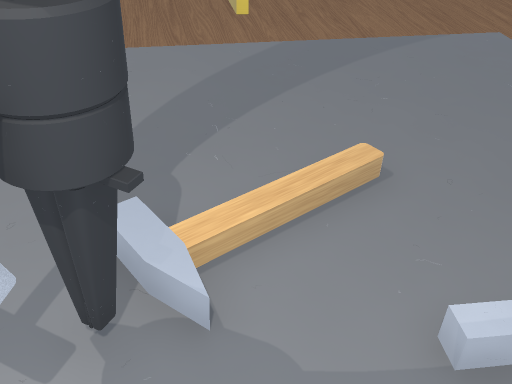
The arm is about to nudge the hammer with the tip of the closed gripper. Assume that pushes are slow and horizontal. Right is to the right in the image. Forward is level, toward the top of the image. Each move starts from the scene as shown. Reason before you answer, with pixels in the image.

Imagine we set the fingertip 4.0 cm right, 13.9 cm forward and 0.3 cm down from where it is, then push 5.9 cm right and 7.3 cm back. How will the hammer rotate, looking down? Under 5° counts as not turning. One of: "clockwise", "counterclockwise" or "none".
Center of mass: (168, 246)
Path: (184, 197) to (252, 257)
Looking along the push, its line passes 4.7 cm left of the center of mass.
Pushing on the left turns it clockwise.
Answer: clockwise

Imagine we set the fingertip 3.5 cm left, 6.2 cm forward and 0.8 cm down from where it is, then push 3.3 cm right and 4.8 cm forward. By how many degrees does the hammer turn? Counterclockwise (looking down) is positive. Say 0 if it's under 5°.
Center of mass: (168, 246)
Path: (73, 261) to (129, 222)
Looking along the push, its line passes 5.5 cm left of the center of mass.
Pushing on the left turns it clockwise.
Answer: -28
